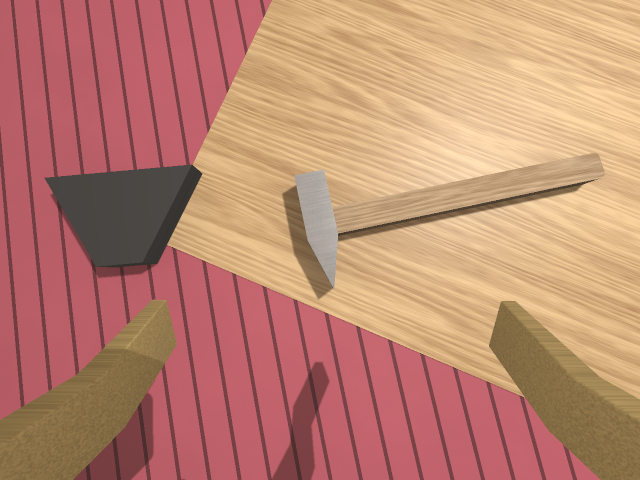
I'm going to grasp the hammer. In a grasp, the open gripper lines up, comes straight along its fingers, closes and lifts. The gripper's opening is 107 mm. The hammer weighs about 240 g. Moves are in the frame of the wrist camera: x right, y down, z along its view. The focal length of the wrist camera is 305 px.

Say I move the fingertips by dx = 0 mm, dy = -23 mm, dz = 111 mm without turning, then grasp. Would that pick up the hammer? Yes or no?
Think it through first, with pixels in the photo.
Open fingertips: [249, 246] and [403, 246]
Their height above the table: 9 mm
Way in: clear.
The fingers overlap it by 19 mm from their tips.
Width at the pads: 20 mm
Once gripped, the pads press on it about 5° from head-on.
Weight: about 240 g
Center of mass: [338, 217]
The pads can hold that.
Answer: Yes

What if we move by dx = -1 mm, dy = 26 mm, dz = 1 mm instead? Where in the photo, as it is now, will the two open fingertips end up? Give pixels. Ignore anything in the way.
[172, 400] and [490, 402]

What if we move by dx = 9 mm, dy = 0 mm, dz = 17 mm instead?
[216, 311] and [493, 312]

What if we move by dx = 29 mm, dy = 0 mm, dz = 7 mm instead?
[262, 317] and [563, 319]

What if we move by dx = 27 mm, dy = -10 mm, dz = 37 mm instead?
[269, 280] and [505, 280]

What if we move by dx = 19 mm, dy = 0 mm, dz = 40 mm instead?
[255, 299] and [486, 300]

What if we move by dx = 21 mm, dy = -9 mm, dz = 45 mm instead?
[260, 279] and [484, 279]

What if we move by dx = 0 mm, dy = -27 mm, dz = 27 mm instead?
[202, 242] and [458, 242]
